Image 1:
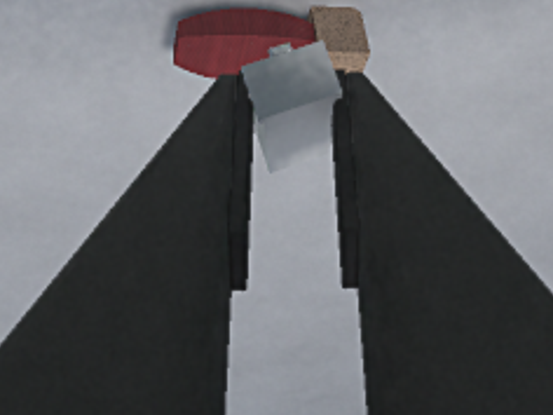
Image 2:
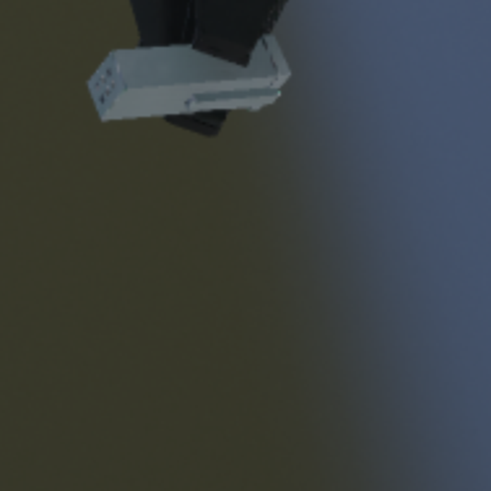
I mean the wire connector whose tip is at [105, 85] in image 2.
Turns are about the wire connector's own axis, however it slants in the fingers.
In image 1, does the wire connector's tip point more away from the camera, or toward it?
away
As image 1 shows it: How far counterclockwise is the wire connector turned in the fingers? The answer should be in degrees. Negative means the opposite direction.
18.1
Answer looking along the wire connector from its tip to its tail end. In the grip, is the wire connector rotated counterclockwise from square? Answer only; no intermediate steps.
no
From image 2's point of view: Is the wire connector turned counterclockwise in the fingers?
no
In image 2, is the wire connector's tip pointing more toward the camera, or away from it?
toward
